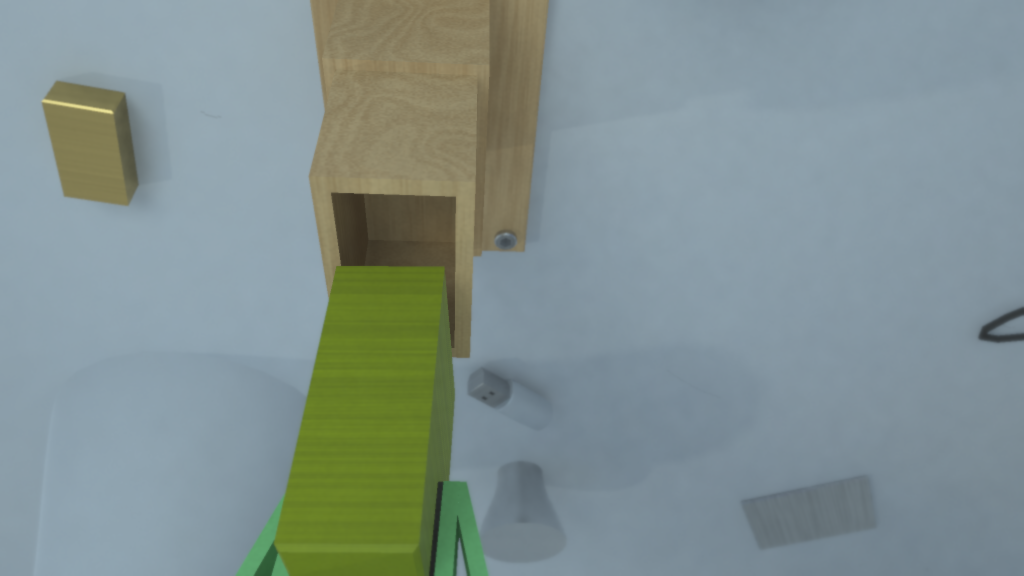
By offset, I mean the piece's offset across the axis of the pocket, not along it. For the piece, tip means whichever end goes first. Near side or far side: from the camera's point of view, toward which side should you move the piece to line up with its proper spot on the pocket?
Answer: Near side
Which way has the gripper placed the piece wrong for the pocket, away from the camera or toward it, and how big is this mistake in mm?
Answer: Away from the camera, 13 mm.
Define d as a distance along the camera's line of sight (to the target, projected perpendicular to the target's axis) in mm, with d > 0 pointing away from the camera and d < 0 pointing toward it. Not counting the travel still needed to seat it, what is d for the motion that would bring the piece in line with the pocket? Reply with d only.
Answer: -13
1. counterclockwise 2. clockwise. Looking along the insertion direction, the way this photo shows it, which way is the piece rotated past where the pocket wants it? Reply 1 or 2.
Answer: 1
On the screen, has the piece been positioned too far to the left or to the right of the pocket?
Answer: It has been positioned too far to the right.
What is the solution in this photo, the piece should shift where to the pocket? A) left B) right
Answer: A
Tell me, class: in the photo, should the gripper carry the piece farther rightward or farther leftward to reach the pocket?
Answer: It should carry it farther leftward.
